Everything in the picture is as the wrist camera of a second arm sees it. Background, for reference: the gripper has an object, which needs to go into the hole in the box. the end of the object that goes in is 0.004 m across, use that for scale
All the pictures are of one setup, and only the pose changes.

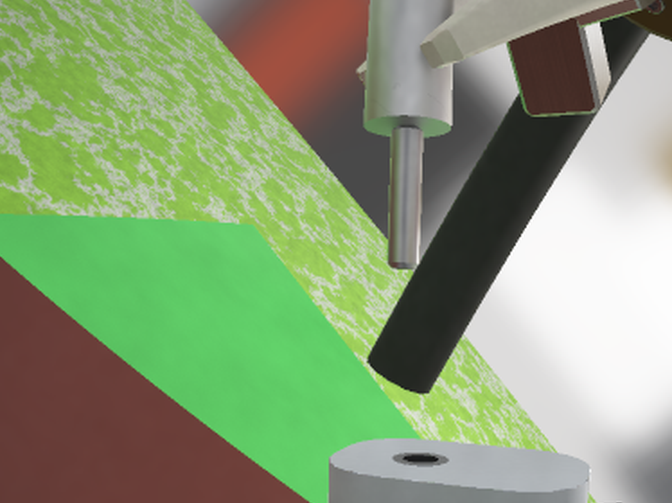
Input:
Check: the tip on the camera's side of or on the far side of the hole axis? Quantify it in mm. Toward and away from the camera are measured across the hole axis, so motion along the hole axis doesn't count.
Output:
far side, 3.1 mm
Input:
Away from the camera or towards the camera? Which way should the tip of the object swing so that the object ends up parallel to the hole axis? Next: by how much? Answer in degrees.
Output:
away, 1 deg
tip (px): (403, 268)

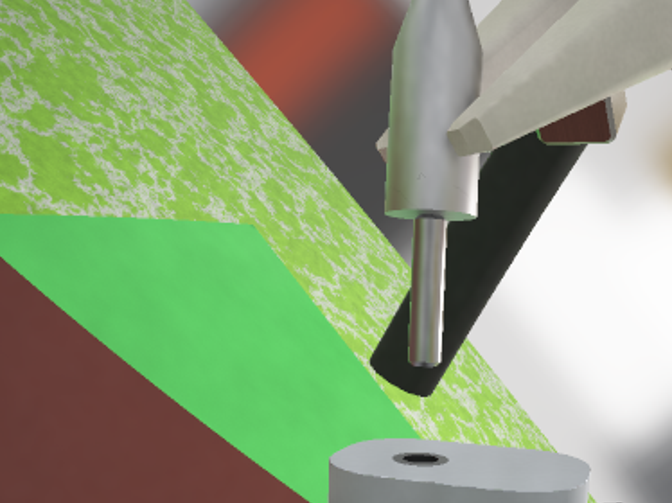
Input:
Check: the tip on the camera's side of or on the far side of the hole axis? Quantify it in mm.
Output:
0.0 mm
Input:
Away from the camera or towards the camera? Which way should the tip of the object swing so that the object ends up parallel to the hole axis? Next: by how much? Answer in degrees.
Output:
0 deg
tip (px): (424, 365)

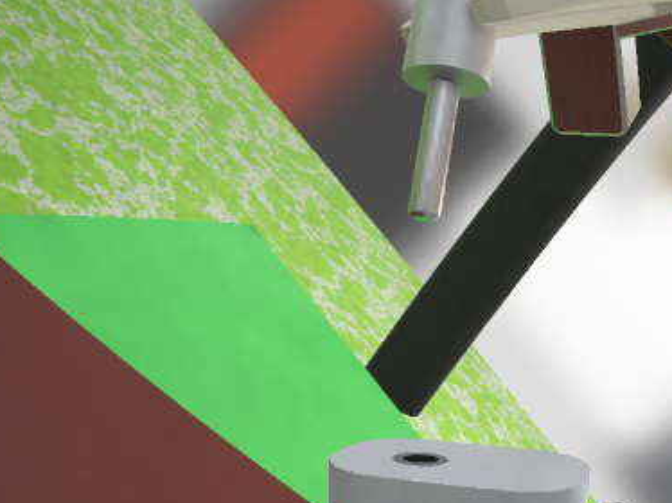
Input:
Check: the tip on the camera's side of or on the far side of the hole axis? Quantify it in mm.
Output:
far side, 0.8 mm
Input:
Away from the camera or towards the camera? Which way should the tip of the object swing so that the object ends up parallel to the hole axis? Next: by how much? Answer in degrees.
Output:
away, 4 deg
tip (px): (423, 219)

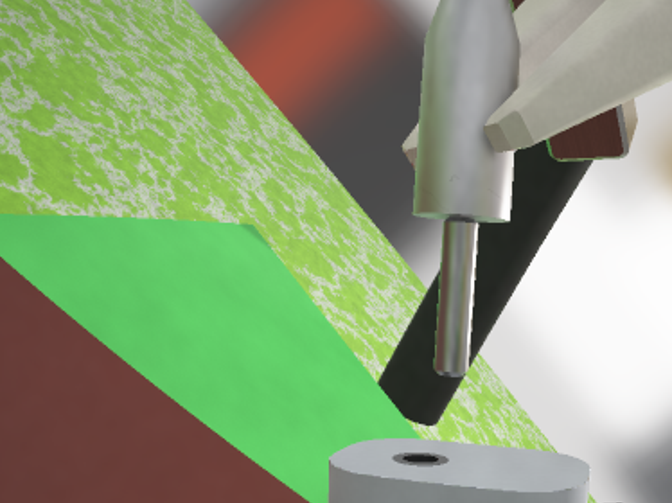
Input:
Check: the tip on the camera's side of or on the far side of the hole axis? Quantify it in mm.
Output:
camera's side, 3.3 mm
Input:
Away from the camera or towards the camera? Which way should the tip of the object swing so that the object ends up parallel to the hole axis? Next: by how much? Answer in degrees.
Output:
towards, 3 deg
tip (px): (450, 374)

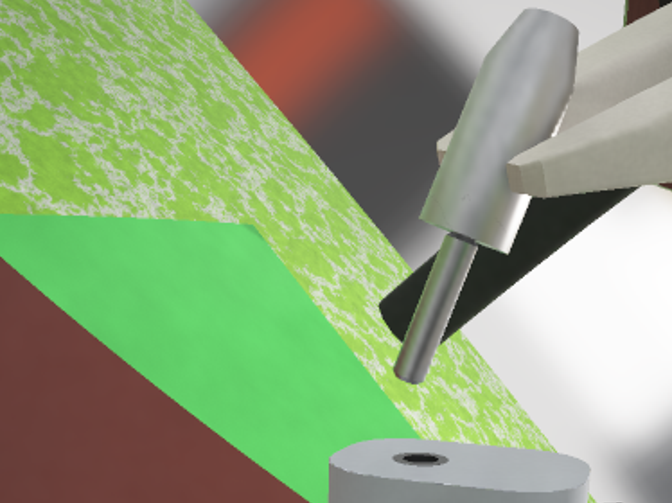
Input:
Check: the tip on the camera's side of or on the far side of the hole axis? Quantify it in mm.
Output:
camera's side, 1.7 mm
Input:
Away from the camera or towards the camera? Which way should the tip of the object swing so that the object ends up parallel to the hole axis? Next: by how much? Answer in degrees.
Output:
towards, 5 deg
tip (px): (406, 379)

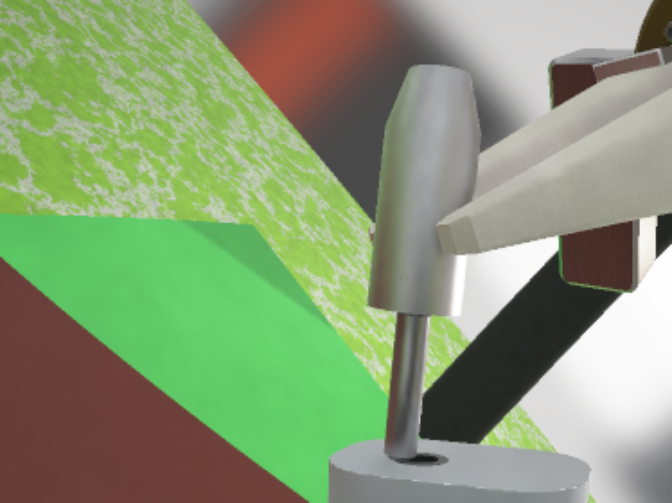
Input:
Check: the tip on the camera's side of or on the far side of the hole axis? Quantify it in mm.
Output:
camera's side, 0.9 mm
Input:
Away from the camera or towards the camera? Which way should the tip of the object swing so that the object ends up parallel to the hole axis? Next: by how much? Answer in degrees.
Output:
towards, 5 deg
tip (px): (399, 457)

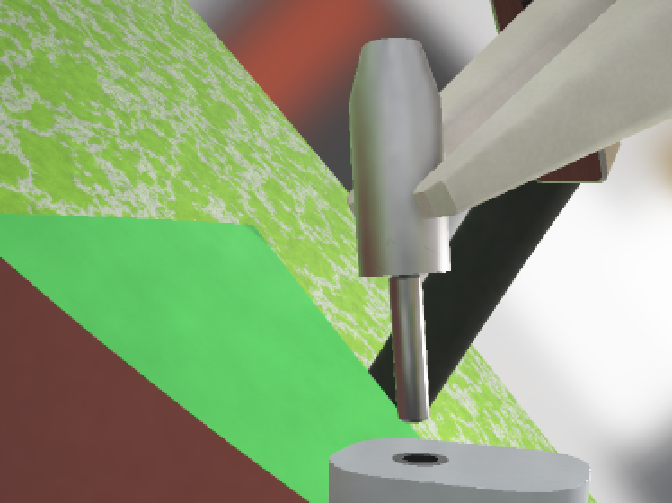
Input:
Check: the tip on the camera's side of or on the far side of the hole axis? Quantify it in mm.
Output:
far side, 1.4 mm
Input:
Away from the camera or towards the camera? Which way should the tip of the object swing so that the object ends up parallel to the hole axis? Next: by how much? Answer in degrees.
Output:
towards, 4 deg
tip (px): (414, 420)

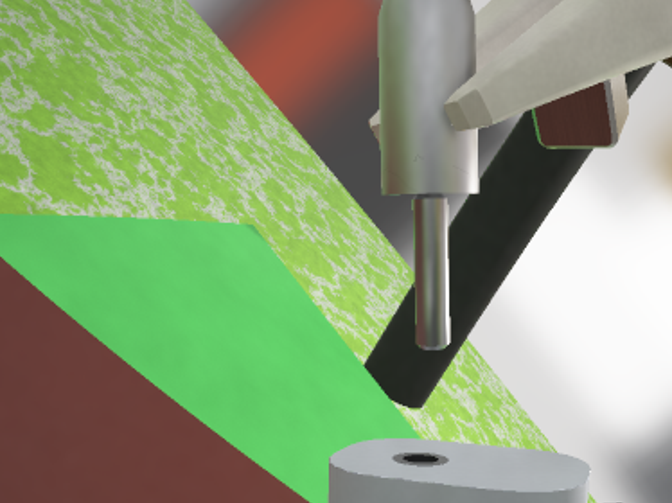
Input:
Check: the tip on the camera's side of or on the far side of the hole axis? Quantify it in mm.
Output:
camera's side, 1.2 mm
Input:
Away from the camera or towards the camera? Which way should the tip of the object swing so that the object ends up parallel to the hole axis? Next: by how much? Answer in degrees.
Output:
towards, 8 deg
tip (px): (433, 347)
